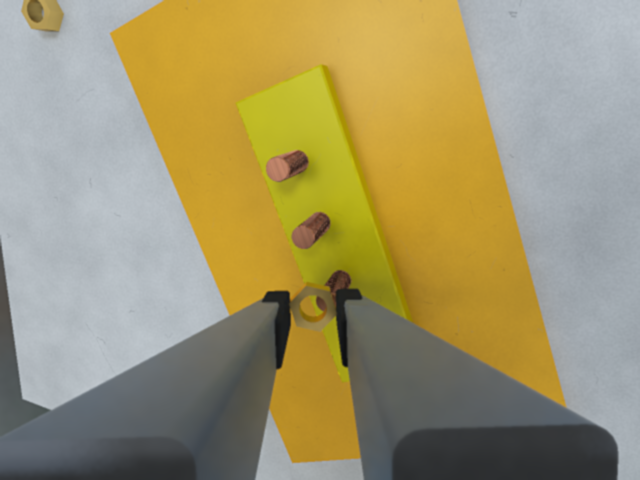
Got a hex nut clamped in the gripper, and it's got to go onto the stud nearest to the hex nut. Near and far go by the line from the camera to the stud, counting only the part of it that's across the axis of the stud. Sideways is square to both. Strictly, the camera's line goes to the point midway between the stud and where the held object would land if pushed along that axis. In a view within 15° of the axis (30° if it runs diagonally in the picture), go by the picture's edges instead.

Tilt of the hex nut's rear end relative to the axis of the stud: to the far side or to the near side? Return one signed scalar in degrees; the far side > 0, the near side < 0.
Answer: -19.3
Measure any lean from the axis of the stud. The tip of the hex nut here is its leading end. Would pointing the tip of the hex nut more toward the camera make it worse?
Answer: No
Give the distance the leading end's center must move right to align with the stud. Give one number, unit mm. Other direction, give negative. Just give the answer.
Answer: 3
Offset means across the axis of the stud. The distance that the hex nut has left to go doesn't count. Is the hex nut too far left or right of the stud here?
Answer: left
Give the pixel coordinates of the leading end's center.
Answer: (313, 303)
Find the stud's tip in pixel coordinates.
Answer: (326, 302)
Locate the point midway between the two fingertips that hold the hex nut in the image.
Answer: (313, 308)
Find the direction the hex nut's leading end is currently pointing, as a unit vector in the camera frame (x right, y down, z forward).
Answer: [0.00, -0.10, 0.99]
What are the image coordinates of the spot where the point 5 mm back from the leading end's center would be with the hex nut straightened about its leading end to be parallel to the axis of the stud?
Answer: (308, 310)
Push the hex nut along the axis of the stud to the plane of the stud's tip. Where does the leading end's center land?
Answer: (318, 296)
